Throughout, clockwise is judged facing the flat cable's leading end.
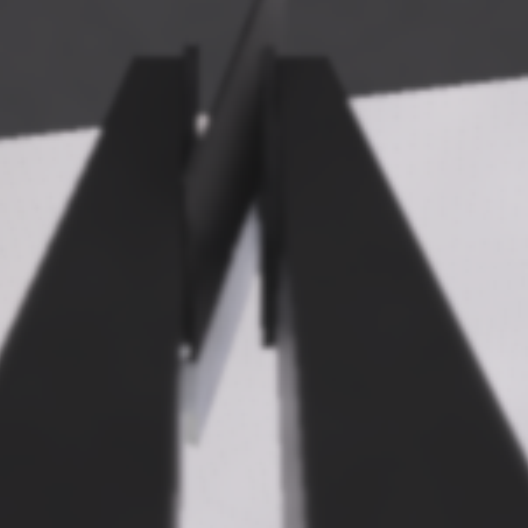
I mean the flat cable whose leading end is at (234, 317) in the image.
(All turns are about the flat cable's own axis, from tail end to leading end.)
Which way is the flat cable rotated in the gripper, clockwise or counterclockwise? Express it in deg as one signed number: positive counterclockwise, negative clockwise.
16
